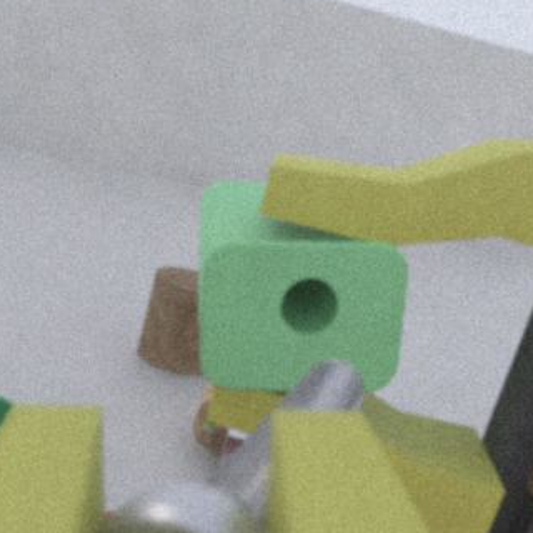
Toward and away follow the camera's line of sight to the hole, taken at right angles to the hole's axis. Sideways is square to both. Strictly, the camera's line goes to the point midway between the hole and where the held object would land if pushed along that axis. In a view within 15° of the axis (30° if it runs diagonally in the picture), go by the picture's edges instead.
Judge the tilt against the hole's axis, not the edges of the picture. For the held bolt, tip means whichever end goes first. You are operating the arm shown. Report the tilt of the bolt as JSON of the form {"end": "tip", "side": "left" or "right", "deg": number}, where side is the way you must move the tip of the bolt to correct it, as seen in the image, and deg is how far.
{"end": "tip", "side": "left", "deg": 19}

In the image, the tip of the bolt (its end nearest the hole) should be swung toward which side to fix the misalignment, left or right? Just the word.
left

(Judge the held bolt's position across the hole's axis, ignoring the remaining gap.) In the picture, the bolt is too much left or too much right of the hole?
Too much left

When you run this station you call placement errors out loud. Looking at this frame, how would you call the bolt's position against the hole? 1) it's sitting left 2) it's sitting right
1

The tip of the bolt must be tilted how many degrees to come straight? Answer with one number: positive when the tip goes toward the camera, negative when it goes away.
+10°

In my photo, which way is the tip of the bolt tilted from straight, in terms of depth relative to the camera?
Away from the camera

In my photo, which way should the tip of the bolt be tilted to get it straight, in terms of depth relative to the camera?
Toward the camera

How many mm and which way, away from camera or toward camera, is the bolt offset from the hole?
2.7 mm away from the camera.

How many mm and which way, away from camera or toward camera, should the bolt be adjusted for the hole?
2.7 mm toward the camera.
